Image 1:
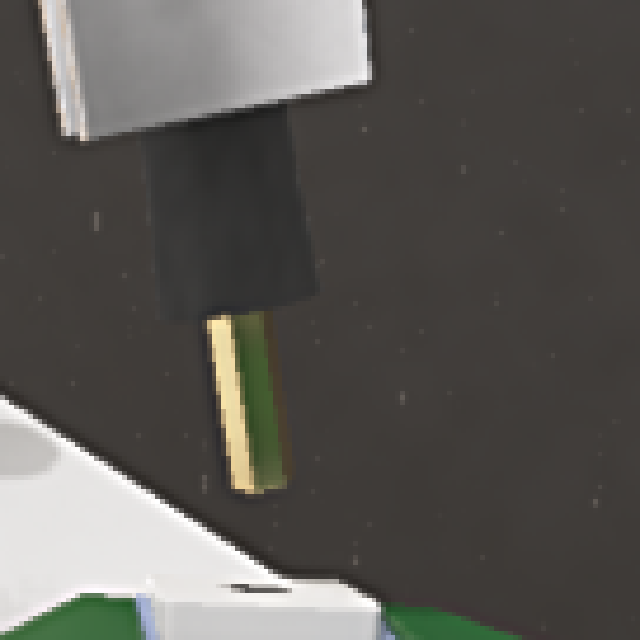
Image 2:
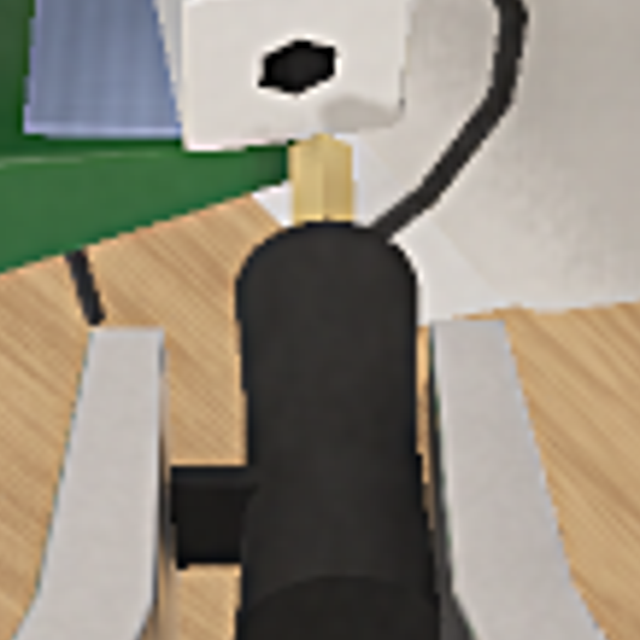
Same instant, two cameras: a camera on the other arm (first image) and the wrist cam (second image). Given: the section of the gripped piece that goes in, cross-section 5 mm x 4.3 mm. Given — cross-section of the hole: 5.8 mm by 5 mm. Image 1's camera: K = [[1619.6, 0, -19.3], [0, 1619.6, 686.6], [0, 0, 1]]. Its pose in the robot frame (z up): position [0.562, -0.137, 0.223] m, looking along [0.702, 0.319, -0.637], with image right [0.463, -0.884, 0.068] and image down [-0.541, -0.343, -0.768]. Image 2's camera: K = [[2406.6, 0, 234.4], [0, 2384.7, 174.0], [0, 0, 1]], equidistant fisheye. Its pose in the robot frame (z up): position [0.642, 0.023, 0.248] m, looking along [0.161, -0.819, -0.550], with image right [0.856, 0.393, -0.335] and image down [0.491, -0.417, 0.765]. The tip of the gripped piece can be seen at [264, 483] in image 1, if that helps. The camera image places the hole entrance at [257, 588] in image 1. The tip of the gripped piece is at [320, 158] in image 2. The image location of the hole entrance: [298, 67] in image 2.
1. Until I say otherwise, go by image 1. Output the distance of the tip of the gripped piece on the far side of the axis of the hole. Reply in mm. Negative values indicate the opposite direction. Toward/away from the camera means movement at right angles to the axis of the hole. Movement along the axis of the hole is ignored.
0.0

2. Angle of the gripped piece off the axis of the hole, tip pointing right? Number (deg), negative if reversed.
12

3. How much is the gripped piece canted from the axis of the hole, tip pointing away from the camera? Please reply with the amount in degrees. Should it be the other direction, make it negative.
12

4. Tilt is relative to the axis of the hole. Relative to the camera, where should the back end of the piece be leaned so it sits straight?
Away from the camera
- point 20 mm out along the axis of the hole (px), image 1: [274, 338]
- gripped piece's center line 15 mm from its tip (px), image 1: [238, 296]
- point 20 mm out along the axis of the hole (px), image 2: [354, 290]
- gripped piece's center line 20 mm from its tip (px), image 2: [328, 352]
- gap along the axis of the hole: 8.5 mm
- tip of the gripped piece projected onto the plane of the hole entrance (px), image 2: [297, 67]
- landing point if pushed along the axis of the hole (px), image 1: [257, 588]

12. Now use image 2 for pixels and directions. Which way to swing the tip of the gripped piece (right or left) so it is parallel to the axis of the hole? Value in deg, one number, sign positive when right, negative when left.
-7

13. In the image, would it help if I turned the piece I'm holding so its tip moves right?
No
